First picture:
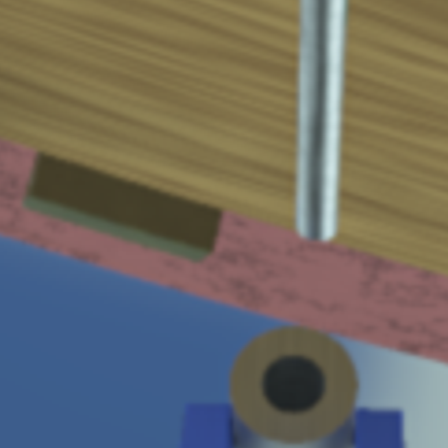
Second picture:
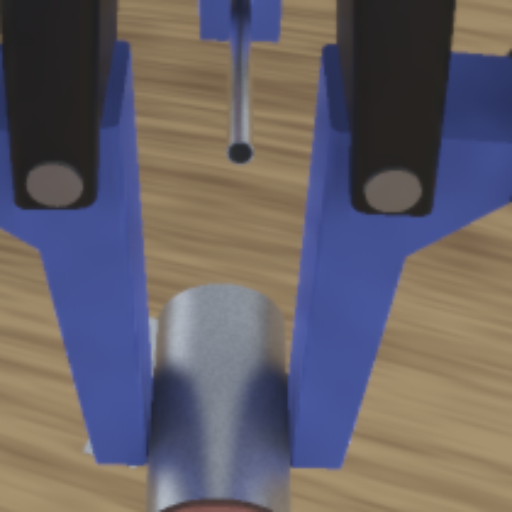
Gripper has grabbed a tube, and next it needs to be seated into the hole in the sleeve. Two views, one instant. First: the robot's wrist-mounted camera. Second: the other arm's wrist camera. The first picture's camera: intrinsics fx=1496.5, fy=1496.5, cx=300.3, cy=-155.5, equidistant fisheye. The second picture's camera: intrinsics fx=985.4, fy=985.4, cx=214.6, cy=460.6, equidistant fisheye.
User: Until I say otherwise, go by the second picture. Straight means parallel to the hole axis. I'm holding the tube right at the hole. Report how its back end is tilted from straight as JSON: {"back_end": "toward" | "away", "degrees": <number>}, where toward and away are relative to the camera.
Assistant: {"back_end": "away", "degrees": 10}

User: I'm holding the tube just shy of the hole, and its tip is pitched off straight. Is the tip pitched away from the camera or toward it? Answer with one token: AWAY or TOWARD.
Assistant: TOWARD

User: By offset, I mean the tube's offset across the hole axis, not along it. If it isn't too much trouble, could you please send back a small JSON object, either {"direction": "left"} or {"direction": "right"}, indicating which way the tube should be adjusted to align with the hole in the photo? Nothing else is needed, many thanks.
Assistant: {"direction": "left"}

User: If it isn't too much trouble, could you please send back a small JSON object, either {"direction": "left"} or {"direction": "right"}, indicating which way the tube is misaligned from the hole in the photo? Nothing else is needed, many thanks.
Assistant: {"direction": "right"}

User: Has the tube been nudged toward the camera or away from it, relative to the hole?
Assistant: Away from it

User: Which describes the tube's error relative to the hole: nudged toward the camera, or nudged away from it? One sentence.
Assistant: It's nudged away from the camera.

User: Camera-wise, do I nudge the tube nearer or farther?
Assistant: nearer
